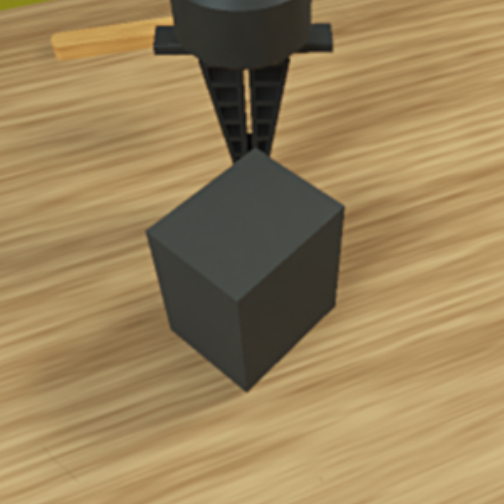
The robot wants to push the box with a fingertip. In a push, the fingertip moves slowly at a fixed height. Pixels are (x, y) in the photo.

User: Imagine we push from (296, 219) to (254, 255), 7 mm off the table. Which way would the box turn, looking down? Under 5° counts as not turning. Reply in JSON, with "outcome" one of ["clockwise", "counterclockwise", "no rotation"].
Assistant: {"outcome": "counterclockwise"}
